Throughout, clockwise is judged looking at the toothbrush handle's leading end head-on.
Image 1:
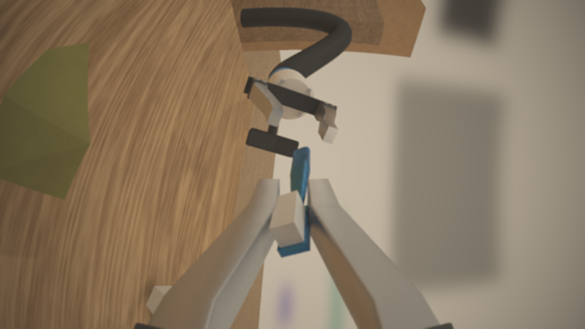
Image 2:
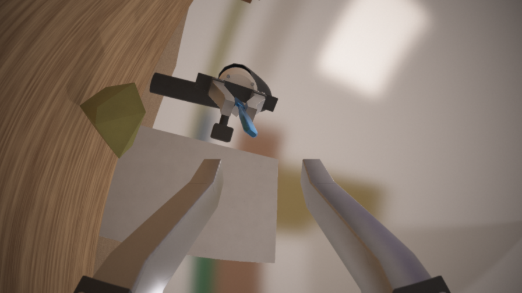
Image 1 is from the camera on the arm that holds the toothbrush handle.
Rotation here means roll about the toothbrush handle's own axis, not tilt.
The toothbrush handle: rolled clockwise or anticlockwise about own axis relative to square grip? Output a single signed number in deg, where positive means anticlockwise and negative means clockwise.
-21.7
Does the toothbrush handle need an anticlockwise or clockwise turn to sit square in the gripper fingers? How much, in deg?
anticlockwise, 21.7 degrees
